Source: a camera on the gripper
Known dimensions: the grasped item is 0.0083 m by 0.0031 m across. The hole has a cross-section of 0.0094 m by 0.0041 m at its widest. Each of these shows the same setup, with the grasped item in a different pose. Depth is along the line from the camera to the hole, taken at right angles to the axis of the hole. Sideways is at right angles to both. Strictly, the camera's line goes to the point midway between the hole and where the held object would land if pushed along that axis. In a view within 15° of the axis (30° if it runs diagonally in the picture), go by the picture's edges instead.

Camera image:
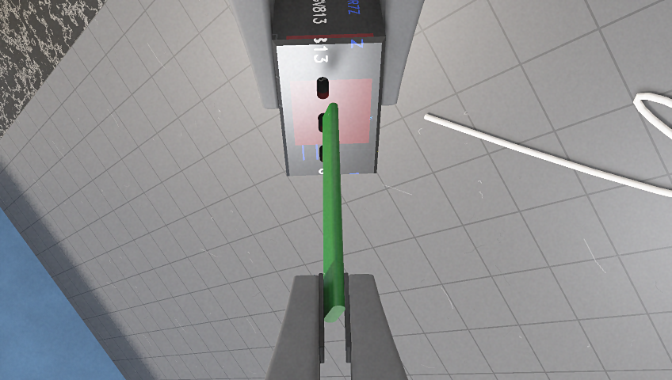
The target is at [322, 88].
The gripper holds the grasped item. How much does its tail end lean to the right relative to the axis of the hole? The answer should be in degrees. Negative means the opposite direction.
-1
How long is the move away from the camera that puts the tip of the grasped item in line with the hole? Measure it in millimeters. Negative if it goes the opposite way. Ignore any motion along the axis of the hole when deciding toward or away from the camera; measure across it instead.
0.7
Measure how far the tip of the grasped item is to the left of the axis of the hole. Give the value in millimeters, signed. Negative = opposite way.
-2.1
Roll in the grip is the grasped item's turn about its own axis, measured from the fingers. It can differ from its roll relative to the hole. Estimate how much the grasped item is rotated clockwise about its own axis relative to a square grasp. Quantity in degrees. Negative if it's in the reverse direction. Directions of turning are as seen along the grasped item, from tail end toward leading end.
22
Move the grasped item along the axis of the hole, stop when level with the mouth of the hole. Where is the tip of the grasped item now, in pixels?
[329, 86]
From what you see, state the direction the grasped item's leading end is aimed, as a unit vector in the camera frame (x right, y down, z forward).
[-0.01, -0.74, 0.67]

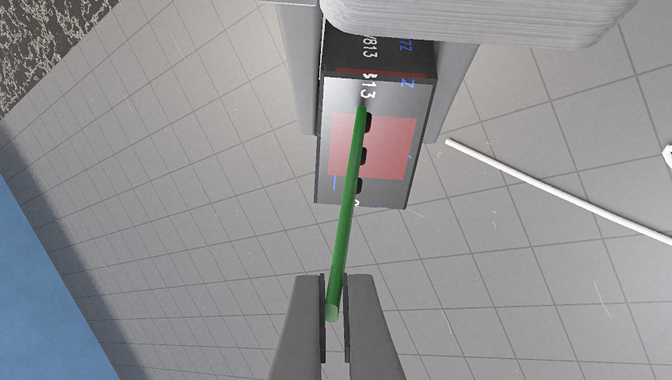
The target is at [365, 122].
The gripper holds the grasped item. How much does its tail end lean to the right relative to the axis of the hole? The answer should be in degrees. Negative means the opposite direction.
-5
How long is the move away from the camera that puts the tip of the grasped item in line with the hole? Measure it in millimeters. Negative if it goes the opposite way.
4.1
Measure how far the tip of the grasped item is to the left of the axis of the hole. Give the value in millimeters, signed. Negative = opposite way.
1.1
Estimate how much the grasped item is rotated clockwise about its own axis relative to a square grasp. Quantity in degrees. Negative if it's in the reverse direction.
0
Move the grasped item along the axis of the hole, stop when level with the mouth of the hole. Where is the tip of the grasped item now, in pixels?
[361, 113]
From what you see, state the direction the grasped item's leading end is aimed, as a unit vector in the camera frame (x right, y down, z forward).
[0.14, -0.72, 0.68]

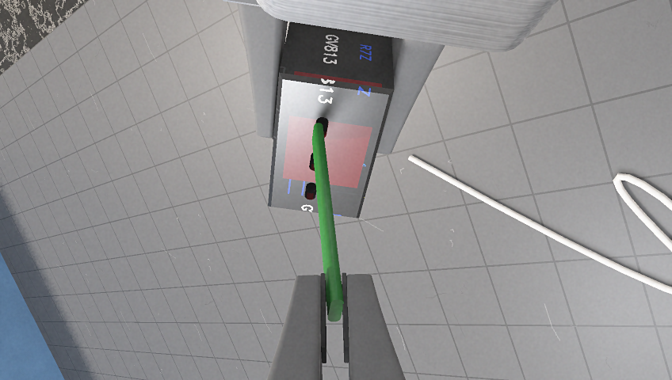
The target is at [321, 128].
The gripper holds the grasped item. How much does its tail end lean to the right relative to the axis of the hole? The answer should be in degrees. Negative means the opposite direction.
7
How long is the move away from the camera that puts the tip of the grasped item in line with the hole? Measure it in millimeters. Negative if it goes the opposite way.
-1.3
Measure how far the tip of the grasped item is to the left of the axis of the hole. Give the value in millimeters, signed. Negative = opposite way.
1.1
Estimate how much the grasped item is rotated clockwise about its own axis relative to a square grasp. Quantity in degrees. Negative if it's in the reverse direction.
8
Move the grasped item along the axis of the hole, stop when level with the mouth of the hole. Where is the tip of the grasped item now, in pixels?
[317, 130]
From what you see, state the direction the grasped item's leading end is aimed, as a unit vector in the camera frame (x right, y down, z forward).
[-0.08, -0.64, 0.77]

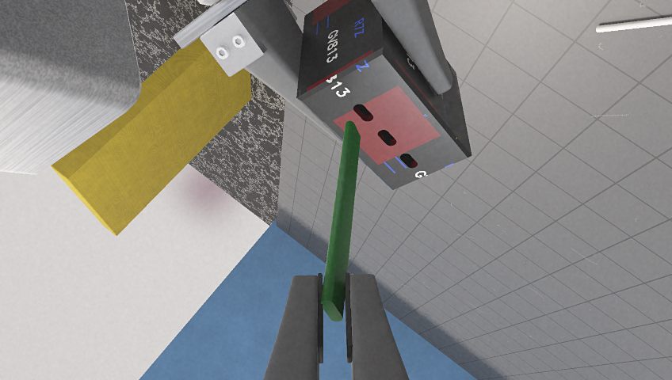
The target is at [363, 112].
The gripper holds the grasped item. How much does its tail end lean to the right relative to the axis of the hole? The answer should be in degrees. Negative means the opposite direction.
-4
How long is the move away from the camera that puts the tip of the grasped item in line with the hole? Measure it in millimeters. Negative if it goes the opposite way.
5.2
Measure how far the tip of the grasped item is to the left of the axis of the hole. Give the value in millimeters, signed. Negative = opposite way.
3.6
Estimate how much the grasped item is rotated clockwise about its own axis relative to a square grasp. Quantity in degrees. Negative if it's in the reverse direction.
-23
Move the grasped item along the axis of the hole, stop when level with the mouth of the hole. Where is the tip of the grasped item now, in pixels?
[353, 102]
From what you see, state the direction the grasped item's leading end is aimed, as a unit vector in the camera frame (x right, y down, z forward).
[0.10, -0.65, 0.75]

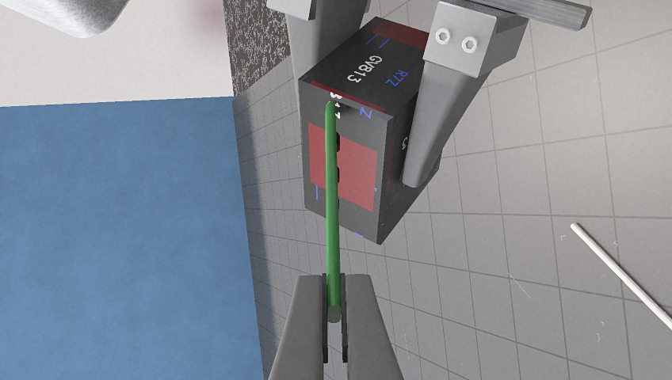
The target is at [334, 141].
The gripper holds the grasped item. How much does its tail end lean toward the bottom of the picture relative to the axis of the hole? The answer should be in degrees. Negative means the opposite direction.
30
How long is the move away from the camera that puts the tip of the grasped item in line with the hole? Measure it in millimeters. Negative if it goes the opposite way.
11.0
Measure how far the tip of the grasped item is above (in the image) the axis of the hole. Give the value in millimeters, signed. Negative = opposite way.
7.9
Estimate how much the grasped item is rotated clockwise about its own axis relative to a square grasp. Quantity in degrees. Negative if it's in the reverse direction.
3
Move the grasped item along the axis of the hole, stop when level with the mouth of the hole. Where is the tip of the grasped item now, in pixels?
[333, 108]
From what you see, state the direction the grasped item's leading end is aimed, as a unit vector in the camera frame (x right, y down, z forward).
[-0.01, -0.74, 0.67]

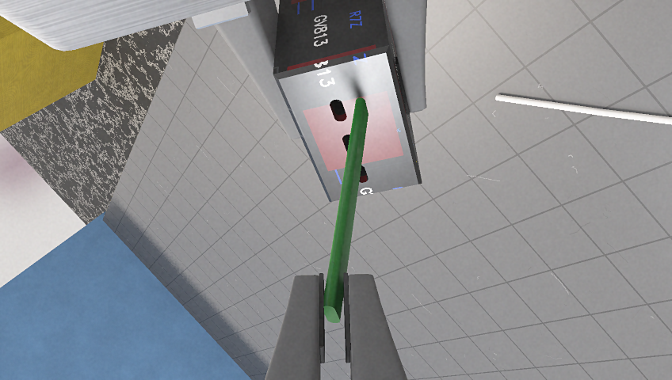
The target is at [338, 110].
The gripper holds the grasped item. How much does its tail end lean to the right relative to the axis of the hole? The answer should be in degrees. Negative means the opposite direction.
-9
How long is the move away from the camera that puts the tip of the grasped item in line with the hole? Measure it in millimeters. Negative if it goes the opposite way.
1.7
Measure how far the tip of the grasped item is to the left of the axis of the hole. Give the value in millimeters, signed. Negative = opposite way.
-7.6
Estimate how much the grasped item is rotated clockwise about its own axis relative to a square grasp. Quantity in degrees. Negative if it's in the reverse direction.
-13
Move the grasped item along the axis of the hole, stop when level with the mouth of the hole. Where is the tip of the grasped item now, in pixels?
[361, 104]
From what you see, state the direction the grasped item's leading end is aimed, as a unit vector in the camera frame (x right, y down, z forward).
[0.14, -0.76, 0.64]

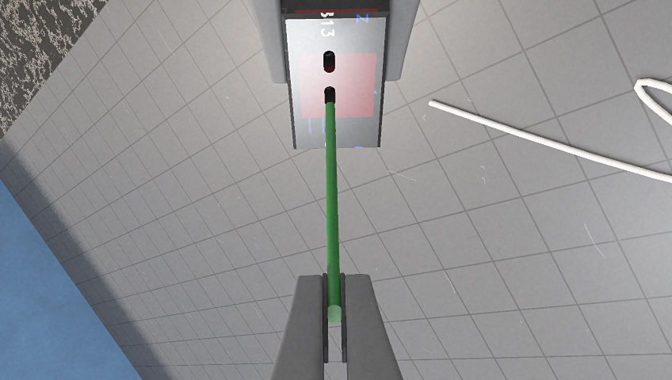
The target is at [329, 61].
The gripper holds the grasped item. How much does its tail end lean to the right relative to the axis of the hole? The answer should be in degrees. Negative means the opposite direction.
0
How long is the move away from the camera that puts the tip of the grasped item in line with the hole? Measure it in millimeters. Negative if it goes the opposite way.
0.0
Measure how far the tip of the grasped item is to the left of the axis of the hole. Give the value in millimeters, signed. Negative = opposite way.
0.0
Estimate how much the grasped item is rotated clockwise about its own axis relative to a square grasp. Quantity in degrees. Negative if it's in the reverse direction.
0
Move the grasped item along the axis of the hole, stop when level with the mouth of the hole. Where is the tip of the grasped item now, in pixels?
[329, 61]
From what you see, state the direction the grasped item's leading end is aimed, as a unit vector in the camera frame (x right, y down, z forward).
[-0.01, -0.74, 0.67]

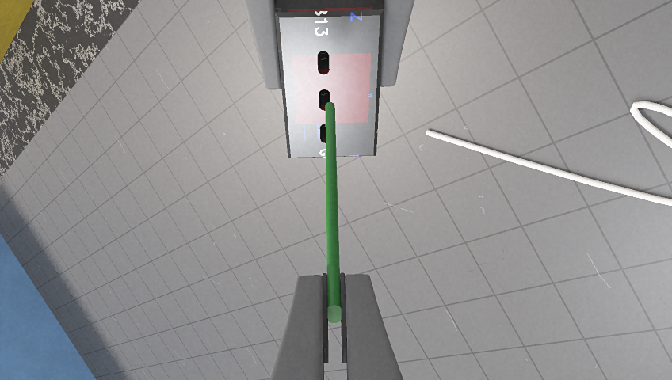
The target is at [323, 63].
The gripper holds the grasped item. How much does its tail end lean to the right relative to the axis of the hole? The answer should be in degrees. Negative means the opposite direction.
0
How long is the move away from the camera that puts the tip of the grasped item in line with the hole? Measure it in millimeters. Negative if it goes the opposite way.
-3.3
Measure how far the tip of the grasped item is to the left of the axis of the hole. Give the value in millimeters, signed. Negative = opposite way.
-1.8
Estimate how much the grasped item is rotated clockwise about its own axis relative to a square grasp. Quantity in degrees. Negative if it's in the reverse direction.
0
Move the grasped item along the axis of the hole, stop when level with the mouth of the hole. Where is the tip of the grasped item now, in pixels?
[328, 71]
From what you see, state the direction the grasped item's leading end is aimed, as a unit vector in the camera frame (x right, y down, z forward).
[-0.01, -0.74, 0.67]
